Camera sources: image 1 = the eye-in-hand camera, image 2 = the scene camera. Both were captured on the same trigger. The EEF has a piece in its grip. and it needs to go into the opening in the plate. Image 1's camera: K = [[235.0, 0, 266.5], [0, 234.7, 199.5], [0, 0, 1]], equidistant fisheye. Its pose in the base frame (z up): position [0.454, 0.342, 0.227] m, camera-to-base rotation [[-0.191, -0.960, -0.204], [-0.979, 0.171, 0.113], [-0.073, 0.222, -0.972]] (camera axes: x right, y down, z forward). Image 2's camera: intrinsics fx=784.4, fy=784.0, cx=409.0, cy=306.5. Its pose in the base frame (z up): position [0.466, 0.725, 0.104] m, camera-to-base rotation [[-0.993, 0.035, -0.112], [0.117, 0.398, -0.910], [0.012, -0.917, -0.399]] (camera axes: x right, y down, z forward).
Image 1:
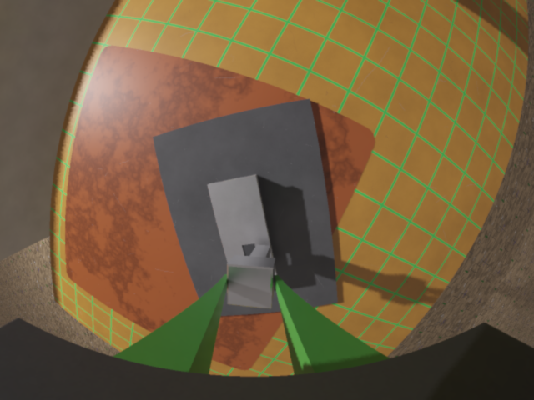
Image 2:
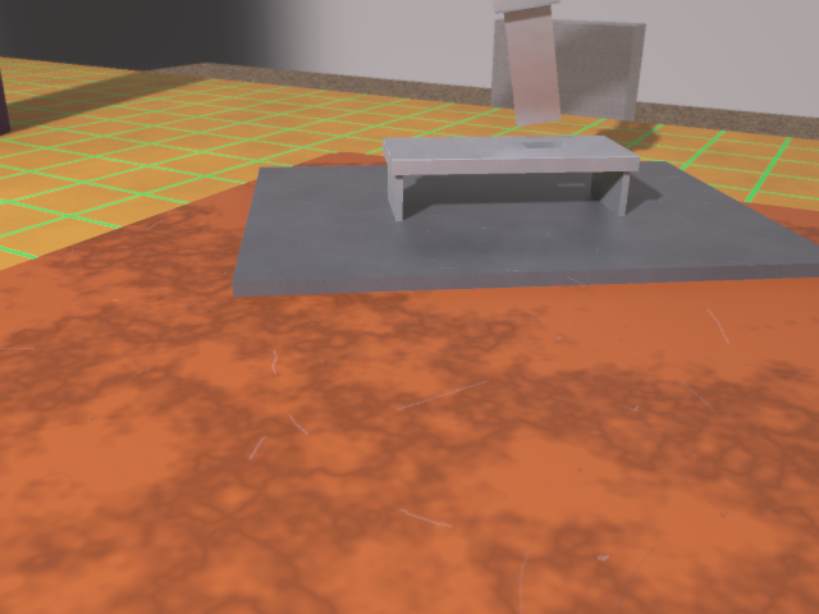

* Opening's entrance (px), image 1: [250, 254]
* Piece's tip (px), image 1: [263, 255]
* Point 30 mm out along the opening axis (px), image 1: [245, 269]
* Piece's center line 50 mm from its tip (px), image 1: [254, 275]
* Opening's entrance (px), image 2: [545, 145]
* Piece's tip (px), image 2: [538, 120]
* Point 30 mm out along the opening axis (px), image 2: [551, 74]
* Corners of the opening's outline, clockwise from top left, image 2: [520, 142], [563, 141], [571, 147], [526, 148]
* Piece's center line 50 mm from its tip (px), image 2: [526, 3]
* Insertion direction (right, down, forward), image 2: [-0.01, 0.92, 0.40]
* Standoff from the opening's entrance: 8.5 mm
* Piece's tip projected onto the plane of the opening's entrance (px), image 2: [536, 139]
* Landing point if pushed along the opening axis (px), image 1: [263, 251]
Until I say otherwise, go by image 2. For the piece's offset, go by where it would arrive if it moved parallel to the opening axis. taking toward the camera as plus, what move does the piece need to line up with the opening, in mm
+12.1 mm
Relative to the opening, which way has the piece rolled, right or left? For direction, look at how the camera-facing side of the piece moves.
Left
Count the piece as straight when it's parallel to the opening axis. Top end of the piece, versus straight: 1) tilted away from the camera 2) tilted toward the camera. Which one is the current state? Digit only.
2
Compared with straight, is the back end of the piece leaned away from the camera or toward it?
Toward the camera
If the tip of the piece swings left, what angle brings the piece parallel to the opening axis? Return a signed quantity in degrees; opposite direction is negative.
10
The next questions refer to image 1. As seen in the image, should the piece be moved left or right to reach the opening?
Left
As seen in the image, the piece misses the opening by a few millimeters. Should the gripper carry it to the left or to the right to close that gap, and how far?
To the left, 11.4 mm
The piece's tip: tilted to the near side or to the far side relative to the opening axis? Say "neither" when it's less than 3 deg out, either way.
Far side
